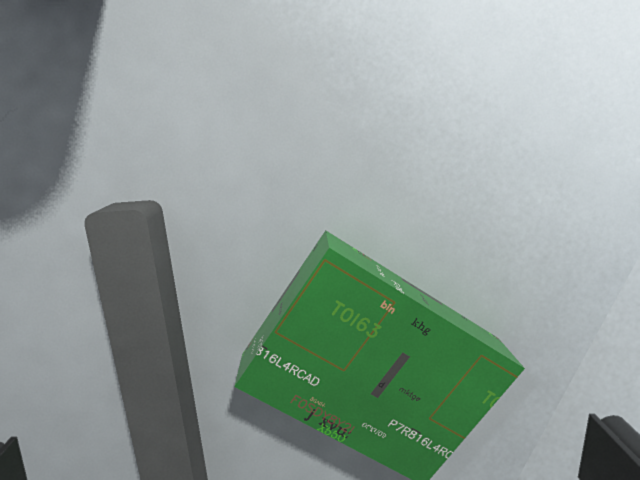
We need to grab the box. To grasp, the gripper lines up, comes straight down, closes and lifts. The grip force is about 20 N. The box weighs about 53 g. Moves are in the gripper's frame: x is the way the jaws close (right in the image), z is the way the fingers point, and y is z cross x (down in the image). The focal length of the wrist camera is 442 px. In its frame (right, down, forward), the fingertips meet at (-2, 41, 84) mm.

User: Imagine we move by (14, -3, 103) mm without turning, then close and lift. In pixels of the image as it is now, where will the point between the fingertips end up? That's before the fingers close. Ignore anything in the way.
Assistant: (339, 262)

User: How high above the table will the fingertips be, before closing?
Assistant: 23 mm

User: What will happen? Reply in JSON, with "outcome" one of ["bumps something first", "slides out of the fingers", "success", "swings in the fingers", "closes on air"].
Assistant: {"outcome": "slides out of the fingers"}

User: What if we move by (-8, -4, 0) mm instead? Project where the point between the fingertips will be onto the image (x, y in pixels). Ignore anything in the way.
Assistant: (265, 442)

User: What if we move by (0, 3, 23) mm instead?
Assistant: (308, 394)
